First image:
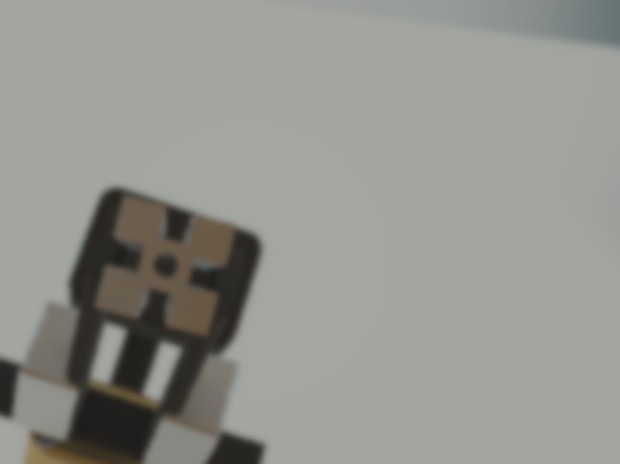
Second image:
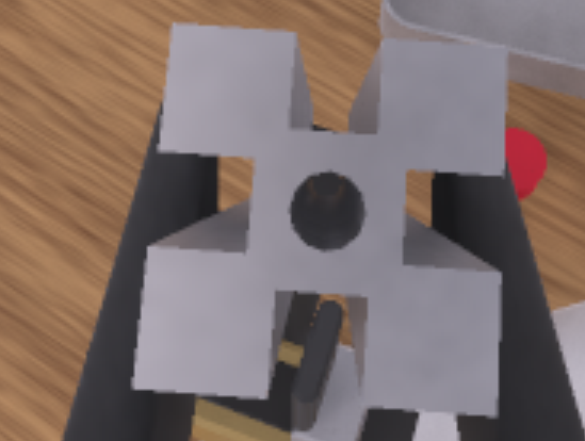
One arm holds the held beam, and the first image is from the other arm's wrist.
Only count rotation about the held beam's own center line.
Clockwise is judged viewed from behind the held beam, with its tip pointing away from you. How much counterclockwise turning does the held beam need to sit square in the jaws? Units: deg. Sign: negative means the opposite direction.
4
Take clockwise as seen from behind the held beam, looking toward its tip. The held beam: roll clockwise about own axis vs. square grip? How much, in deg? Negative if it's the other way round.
4
